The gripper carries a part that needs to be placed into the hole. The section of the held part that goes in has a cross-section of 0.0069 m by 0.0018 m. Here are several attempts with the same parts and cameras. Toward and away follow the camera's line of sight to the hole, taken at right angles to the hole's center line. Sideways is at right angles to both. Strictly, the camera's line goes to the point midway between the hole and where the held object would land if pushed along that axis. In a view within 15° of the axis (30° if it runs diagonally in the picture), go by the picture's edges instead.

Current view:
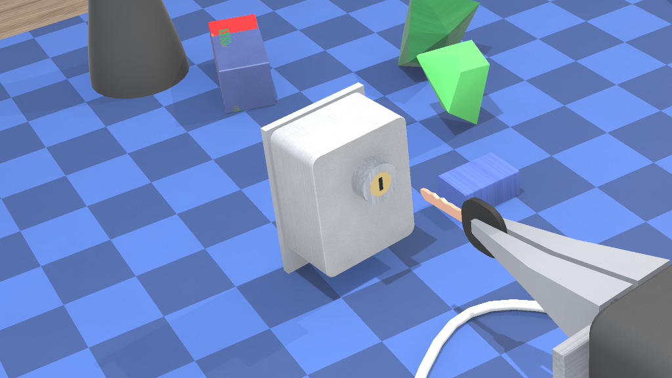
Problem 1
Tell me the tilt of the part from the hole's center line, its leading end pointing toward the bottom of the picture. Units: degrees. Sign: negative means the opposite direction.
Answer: 0

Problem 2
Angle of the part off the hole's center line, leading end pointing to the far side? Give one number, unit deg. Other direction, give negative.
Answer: 0

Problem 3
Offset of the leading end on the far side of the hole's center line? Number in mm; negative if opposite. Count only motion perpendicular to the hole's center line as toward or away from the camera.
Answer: -9.0

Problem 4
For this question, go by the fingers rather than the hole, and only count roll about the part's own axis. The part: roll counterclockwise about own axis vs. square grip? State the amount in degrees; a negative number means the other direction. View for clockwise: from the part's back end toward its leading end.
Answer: 0
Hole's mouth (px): (380, 183)
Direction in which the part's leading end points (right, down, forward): [-0.60, -0.39, 0.70]

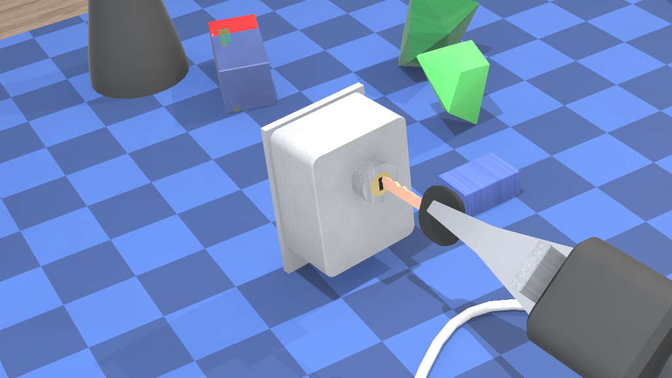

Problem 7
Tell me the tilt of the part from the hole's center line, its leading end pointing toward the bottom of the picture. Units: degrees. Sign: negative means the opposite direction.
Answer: 0

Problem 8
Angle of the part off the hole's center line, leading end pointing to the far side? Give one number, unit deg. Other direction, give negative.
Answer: -2

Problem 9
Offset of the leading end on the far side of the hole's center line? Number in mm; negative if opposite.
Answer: -1.4

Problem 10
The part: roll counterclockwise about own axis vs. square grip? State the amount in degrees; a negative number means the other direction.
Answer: 30
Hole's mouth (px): (380, 183)
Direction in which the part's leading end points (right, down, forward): [-0.61, -0.41, 0.67]

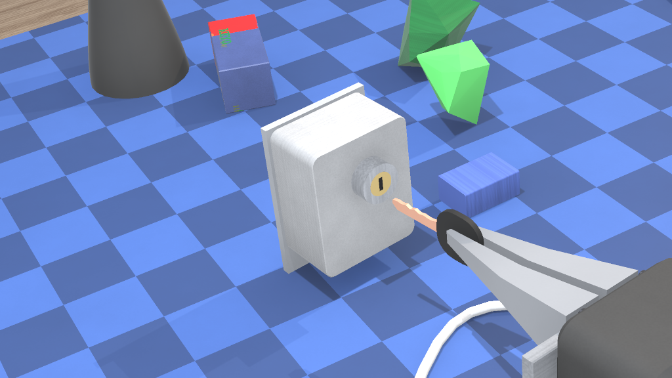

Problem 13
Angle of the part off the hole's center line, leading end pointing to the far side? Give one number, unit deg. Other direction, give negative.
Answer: -7

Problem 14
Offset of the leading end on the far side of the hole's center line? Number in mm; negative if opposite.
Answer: -3.0

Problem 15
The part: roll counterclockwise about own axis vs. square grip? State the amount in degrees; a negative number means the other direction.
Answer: 0
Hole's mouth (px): (380, 183)
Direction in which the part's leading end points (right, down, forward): [-0.69, -0.40, 0.61]

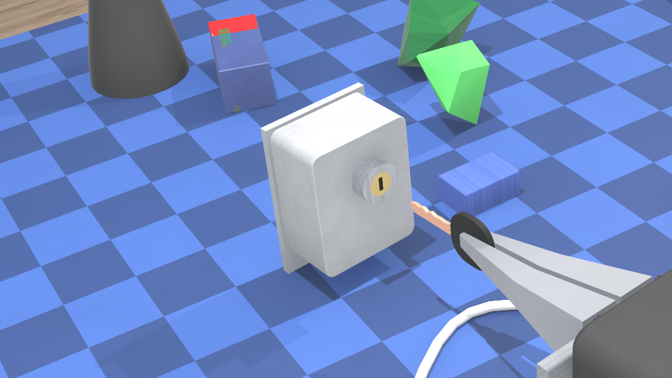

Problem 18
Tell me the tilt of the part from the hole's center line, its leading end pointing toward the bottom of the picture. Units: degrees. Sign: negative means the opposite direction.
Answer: 0

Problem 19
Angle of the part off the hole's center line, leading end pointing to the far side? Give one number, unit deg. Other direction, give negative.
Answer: 0

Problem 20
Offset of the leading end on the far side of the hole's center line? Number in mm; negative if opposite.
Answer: 0.0

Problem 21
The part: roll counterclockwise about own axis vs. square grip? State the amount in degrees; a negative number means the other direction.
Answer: 0
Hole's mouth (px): (380, 183)
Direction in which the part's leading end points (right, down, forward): [-0.60, -0.39, 0.70]

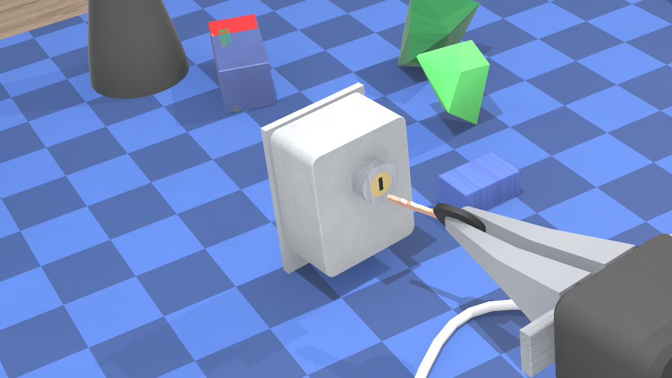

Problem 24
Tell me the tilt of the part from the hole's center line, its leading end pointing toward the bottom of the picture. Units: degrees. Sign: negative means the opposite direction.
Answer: 11

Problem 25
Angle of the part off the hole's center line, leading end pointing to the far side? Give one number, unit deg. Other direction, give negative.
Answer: -10

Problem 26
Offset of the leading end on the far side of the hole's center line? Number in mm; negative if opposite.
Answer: 3.5

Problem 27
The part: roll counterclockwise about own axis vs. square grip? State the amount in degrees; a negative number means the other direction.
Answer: 28
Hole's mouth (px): (380, 183)
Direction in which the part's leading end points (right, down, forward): [-0.79, -0.28, 0.55]

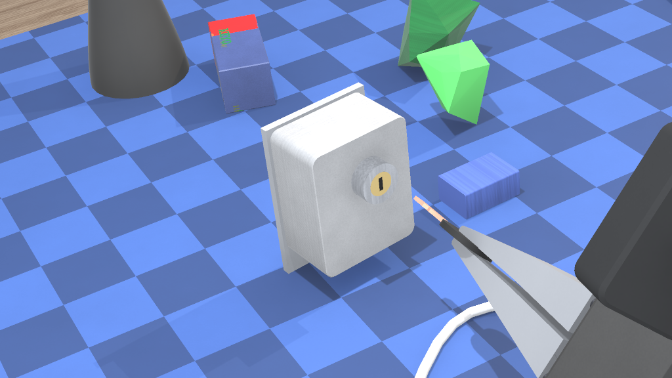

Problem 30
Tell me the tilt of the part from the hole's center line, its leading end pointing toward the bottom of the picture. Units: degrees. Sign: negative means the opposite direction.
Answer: -6

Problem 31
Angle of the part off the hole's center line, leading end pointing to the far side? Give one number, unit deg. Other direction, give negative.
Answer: 5

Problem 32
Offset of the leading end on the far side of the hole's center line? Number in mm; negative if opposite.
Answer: -2.4

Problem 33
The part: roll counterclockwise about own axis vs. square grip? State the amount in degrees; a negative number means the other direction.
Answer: -7
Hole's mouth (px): (380, 183)
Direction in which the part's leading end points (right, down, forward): [-0.49, -0.45, 0.75]
